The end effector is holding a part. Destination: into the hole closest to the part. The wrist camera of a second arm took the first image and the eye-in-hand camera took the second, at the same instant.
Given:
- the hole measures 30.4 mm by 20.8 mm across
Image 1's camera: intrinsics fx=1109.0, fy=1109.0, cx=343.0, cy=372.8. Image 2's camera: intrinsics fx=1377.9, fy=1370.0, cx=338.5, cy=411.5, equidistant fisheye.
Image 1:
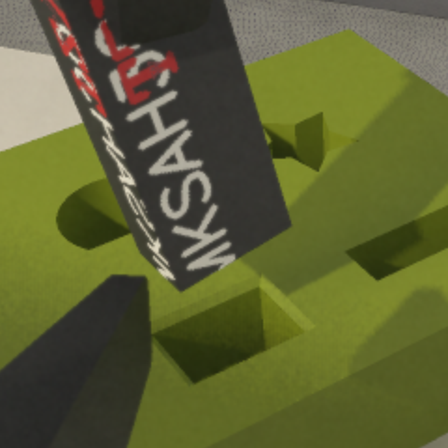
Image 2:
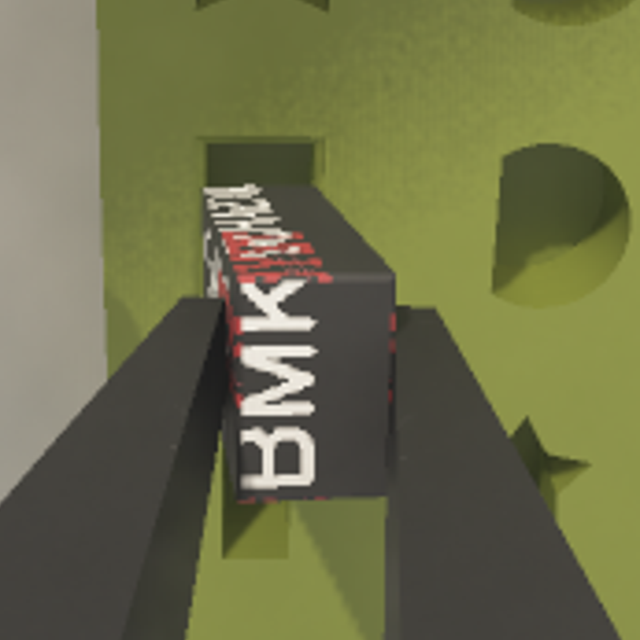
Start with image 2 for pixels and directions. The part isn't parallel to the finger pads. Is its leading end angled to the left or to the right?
Left
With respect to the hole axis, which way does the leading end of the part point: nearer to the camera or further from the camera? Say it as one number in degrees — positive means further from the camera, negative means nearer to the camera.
9.2
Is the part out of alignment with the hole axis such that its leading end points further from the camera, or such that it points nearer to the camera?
Further
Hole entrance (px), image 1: (227, 326)
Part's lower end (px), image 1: (216, 241)
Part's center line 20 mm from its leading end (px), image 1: (189, 168)
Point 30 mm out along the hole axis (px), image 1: (215, 225)
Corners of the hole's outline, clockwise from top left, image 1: (150, 328), (259, 279), (304, 325), (193, 378)
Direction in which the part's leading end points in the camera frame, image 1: [0.20, 0.69, 0.70]
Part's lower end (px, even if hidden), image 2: (258, 267)
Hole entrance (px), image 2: (258, 221)
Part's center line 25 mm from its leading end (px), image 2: (273, 299)
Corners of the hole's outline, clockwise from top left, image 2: (204, 145), (314, 147), (310, 295), (204, 293)
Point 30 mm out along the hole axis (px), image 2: (257, 278)
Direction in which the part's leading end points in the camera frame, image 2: [-0.15, -0.30, 0.94]
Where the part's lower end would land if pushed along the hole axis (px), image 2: (258, 220)
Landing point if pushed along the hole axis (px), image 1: (226, 327)
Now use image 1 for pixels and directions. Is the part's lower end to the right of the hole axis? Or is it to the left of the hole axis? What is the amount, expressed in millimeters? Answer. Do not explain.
0.3 mm left
